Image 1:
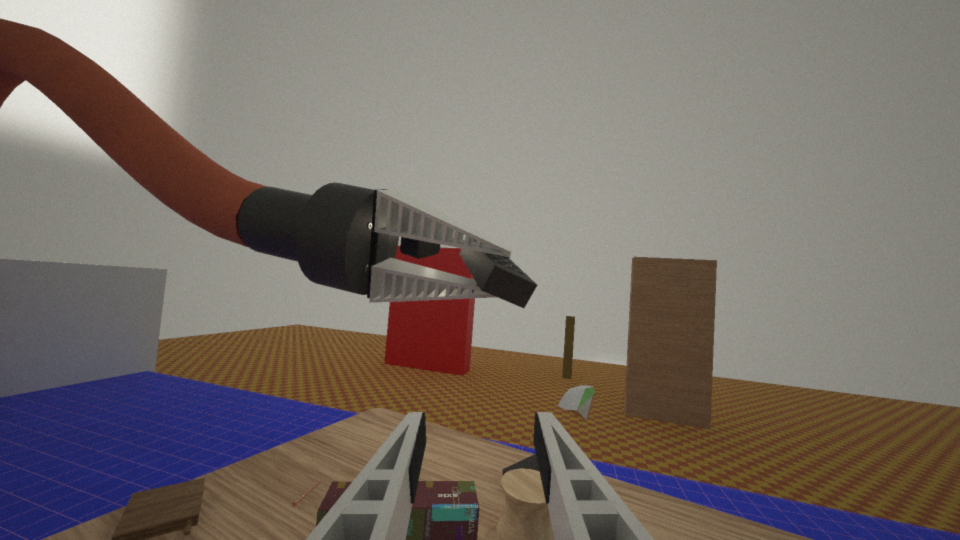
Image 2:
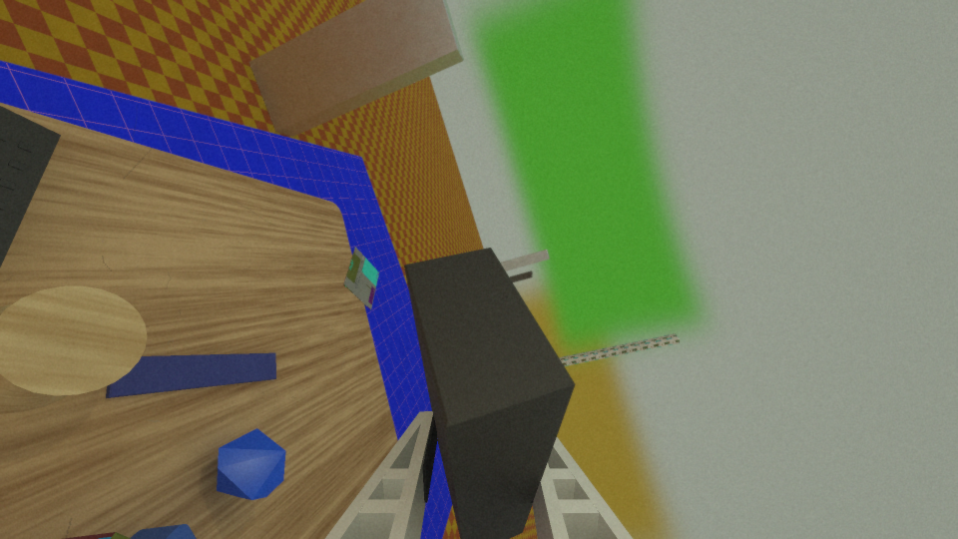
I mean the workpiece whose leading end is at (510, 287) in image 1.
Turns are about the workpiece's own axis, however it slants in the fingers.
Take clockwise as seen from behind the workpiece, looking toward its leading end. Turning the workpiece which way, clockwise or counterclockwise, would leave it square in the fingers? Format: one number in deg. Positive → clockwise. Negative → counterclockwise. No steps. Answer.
19

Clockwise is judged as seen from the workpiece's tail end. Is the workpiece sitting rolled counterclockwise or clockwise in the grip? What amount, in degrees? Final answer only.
19 deg counterclockwise

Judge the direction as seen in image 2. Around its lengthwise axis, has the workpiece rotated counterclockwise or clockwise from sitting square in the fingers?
Counterclockwise
